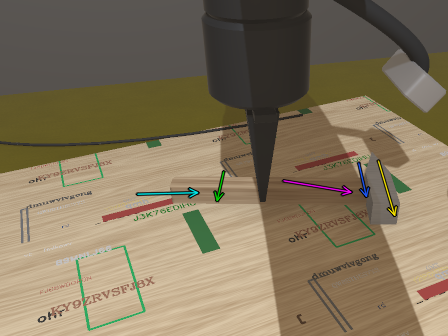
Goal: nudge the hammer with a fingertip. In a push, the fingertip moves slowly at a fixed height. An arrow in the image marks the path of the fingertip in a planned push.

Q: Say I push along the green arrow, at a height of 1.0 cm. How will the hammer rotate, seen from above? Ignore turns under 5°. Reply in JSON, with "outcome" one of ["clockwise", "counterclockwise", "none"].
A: {"outcome": "counterclockwise"}
